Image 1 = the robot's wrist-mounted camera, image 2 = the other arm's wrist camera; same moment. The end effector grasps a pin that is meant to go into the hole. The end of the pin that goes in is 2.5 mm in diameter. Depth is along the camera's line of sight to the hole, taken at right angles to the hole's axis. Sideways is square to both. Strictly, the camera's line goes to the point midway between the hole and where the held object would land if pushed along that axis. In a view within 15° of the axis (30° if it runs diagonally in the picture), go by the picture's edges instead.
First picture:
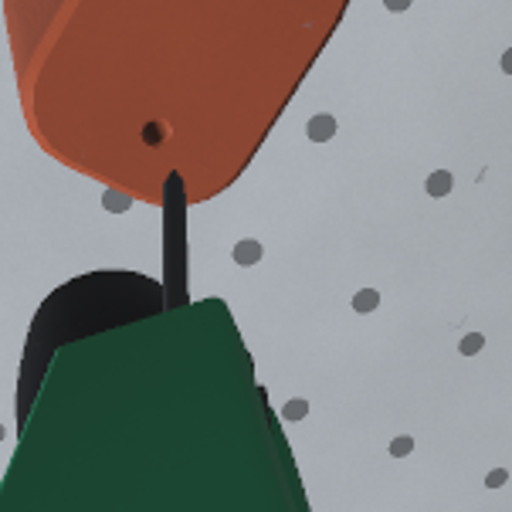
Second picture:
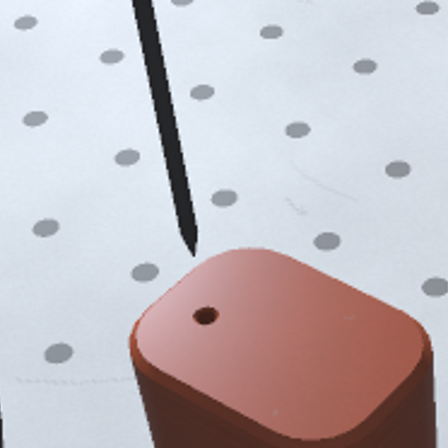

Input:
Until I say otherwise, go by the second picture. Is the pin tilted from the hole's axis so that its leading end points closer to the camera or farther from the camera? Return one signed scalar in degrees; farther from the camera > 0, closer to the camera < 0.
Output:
-10
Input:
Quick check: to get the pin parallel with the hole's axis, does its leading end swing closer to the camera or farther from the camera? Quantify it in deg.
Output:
10° farther
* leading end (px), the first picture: (173, 170)
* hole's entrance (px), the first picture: (156, 132)
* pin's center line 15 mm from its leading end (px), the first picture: (175, 236)
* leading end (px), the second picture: (193, 256)
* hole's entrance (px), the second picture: (206, 315)
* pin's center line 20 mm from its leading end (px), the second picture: (167, 125)
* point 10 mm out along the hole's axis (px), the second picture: (195, 264)
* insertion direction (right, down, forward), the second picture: [0.02, 0.62, 0.79]
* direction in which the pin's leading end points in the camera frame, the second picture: [0.07, 0.74, 0.67]
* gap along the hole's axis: 11 mm
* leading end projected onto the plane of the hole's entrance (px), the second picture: (206, 316)
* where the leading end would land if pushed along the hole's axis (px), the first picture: (157, 132)
